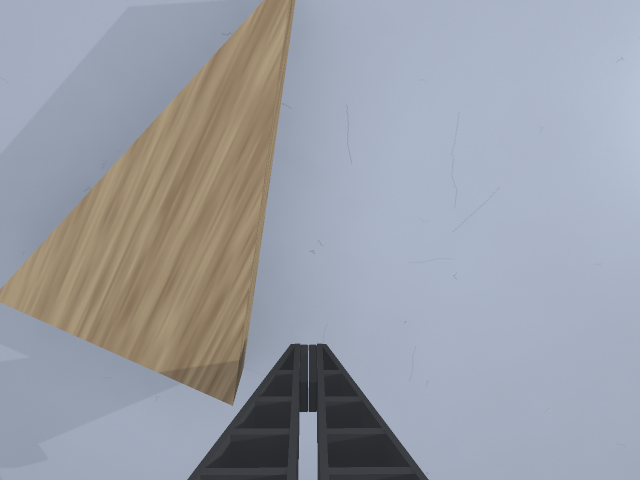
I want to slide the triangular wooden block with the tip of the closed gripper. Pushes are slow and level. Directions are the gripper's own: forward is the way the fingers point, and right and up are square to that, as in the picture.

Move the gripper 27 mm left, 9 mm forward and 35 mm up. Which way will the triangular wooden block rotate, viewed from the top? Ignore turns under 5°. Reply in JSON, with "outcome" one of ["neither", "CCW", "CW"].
{"outcome": "neither"}

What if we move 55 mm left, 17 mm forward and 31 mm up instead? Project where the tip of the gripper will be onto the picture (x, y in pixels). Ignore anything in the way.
(131, 242)
